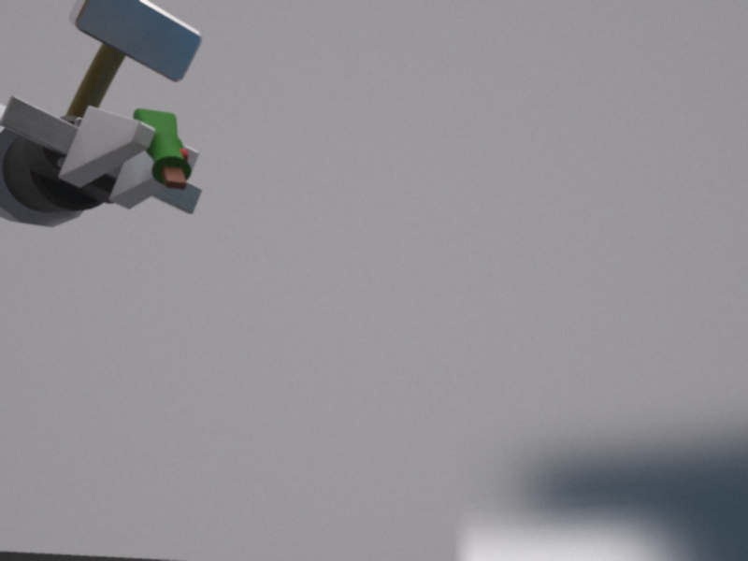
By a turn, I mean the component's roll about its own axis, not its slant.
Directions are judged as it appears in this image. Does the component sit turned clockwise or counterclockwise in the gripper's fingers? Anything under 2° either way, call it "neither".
counterclockwise

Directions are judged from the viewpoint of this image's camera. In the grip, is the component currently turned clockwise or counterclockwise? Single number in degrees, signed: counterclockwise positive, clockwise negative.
21

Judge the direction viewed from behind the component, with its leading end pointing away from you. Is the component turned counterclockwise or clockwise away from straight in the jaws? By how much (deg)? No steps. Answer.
clockwise, 21°

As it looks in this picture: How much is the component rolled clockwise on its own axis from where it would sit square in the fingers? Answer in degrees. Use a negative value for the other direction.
-21
